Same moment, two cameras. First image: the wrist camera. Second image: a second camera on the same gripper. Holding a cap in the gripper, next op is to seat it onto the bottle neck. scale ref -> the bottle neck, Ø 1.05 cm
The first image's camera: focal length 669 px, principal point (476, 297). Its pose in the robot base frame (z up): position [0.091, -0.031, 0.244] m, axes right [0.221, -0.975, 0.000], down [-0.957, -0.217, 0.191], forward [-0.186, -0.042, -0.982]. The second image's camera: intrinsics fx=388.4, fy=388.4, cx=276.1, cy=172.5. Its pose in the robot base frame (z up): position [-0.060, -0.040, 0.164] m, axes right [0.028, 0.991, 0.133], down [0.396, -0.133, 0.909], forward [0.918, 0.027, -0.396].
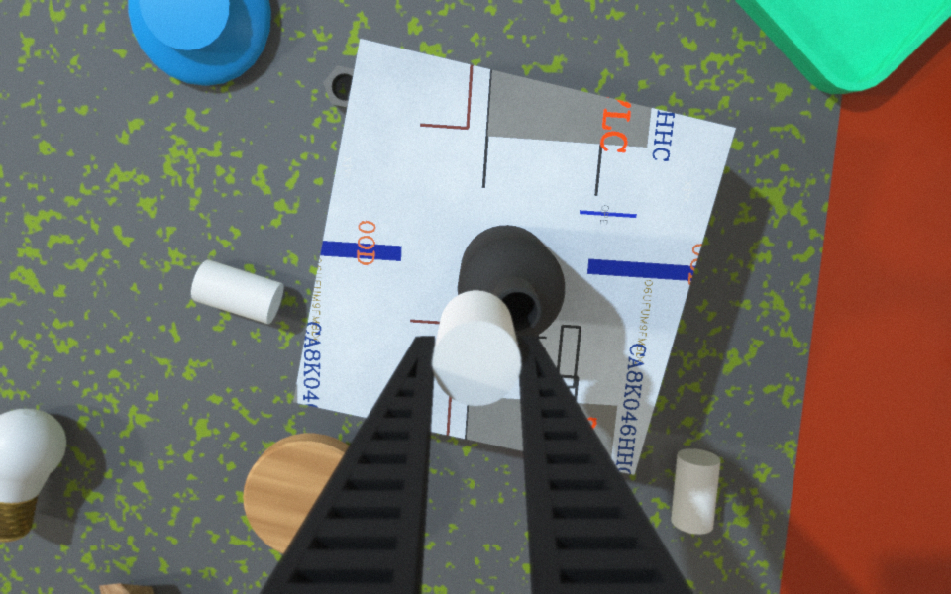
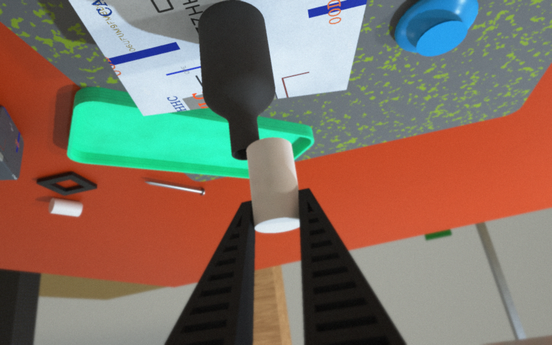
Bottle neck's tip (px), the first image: (517, 311)
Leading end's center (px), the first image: (476, 325)
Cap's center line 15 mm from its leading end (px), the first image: (476, 344)
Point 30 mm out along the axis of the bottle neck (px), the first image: (527, 348)
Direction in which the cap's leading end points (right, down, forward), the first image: [0.00, -0.20, 0.98]
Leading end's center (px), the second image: (269, 148)
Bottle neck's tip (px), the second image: (246, 154)
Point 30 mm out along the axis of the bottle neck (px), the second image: (255, 236)
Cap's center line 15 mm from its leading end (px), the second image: (274, 188)
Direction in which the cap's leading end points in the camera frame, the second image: [-0.13, -0.90, 0.41]
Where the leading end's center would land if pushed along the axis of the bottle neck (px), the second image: (268, 144)
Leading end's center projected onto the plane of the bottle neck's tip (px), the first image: (476, 324)
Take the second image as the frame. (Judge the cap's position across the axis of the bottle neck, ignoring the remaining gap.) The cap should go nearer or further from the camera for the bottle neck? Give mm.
Further, 5 mm.
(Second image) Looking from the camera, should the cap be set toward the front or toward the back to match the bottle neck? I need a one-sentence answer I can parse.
It should be set toward the back.
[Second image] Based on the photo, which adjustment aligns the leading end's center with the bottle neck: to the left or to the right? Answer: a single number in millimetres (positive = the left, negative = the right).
8
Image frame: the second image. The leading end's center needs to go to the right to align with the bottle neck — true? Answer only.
No
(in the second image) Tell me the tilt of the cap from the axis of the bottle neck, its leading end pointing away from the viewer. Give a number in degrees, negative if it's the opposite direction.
1
